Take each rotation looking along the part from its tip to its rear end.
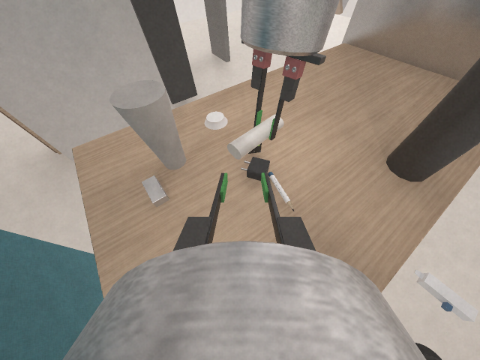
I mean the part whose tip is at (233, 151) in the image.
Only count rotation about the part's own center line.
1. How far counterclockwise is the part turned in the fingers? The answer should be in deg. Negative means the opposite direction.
-20
